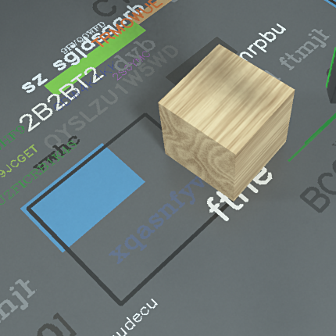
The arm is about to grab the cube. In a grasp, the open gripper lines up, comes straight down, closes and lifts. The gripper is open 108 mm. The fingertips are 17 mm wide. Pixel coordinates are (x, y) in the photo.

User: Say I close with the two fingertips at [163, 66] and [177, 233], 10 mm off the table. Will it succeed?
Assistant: No
